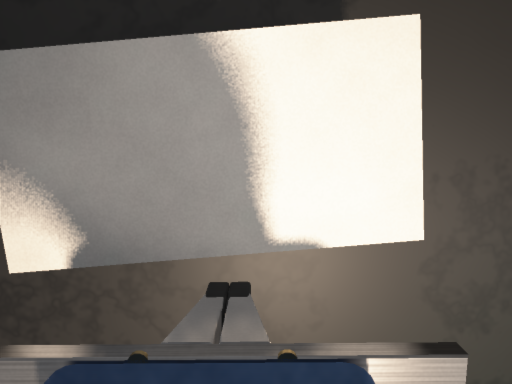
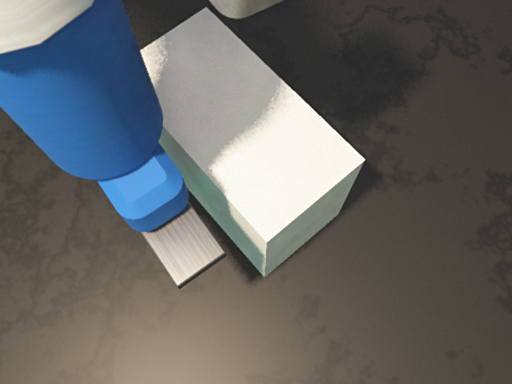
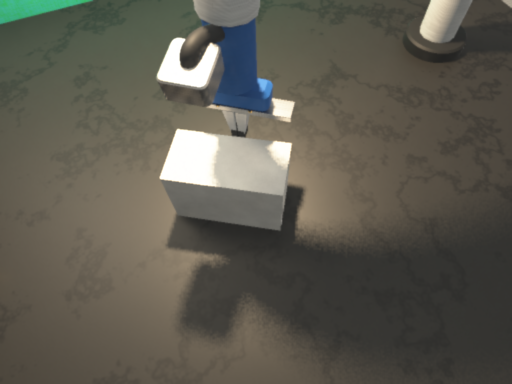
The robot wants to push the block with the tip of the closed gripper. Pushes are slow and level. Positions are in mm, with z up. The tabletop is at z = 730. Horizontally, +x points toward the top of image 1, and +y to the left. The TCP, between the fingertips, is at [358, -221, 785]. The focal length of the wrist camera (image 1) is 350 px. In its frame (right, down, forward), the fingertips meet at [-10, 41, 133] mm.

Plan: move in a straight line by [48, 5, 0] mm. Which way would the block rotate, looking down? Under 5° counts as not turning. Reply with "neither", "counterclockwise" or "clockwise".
neither

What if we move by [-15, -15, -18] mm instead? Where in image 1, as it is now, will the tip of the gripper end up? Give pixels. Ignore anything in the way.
[267, 315]
